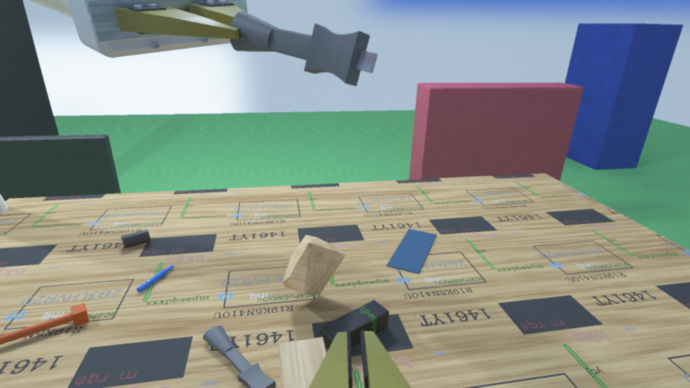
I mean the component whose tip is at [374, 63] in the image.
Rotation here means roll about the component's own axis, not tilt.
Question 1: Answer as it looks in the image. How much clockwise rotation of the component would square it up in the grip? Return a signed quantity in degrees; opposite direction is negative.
-19.9
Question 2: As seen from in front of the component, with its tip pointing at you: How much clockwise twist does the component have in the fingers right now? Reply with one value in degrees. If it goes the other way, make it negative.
19.9
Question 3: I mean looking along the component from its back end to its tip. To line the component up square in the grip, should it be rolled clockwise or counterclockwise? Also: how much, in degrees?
clockwise, 19.9 degrees
